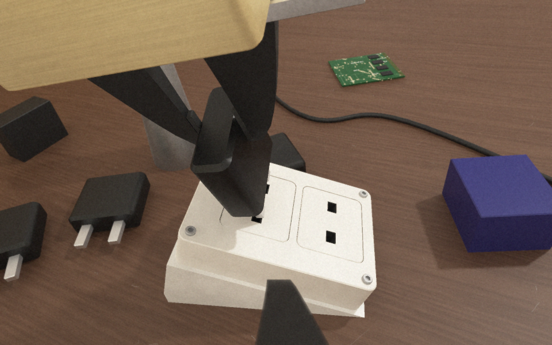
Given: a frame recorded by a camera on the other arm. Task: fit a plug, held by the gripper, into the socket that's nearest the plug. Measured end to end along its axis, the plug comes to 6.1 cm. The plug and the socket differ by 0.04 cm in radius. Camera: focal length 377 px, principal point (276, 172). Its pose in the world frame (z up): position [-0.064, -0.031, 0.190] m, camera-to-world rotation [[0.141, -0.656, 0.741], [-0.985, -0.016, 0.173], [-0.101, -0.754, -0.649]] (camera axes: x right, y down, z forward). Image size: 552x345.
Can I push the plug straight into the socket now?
No. Tilt the plug's back end 27 degrees right and 21 degrees to the far side, pivoting on its tip. Then slide it straight in.

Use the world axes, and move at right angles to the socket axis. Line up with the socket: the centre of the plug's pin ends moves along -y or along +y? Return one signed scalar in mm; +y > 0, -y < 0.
0.3

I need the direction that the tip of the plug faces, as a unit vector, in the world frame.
[0.29, -0.15, -0.95]

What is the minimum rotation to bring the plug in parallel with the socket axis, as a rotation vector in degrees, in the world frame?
[29, 16, 6]

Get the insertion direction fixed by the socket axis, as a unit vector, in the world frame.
[0.00, 0.35, -0.94]

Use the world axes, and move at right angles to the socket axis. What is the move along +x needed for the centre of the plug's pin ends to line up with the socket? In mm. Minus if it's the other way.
-0.1

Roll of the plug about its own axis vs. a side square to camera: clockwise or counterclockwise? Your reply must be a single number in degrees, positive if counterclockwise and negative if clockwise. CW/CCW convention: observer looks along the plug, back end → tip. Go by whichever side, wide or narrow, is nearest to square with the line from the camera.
-36
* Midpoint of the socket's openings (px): (260, 201)
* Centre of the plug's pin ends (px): (264, 194)
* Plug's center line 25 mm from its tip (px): (247, 169)
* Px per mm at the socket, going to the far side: 1.3
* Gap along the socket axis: 6.2 mm
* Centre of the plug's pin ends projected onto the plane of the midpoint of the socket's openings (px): (261, 201)
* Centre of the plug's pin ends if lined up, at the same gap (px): (263, 194)
